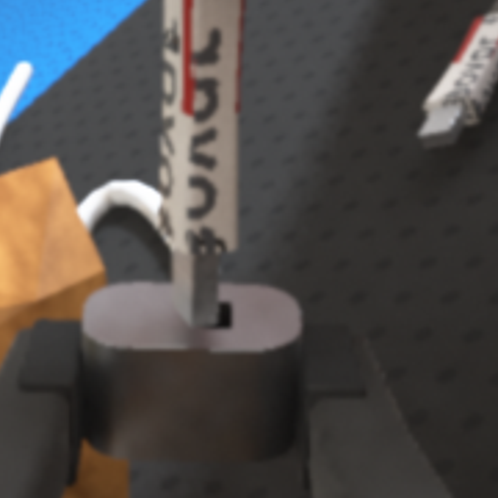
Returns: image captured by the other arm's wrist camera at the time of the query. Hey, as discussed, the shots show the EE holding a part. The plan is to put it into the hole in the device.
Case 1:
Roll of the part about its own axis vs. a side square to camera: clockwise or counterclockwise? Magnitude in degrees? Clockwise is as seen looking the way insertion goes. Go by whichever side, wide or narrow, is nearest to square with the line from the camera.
21° counterclockwise
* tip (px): (194, 314)
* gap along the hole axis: 2 mm
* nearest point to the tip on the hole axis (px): (217, 301)
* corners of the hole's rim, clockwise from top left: (202, 301), (231, 302), (232, 328), (202, 328)
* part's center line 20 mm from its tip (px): (199, 160)
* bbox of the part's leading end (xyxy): [171, 301, 218, 328]
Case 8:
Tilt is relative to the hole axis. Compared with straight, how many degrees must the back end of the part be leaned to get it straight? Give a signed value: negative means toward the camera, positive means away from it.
-2°
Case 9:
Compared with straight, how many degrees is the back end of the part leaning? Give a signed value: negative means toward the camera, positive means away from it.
+2°
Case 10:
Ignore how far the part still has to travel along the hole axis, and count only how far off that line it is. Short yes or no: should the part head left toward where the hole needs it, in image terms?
No
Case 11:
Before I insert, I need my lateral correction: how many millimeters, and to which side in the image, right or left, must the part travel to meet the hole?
3 mm, right
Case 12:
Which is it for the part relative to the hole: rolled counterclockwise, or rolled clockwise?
counterclockwise
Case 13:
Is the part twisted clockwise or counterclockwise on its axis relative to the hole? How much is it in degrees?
20° counterclockwise
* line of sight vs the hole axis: 63°
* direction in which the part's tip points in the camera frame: [-0.02, 0.93, 0.37]
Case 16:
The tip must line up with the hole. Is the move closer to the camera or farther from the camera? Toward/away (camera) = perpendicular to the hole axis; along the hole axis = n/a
farther
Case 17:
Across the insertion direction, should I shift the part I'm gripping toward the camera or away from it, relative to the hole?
I should shift it away from the camera.
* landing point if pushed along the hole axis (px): (194, 327)
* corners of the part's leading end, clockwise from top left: (171, 304), (197, 301), (218, 324), (191, 328)
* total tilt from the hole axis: 2°
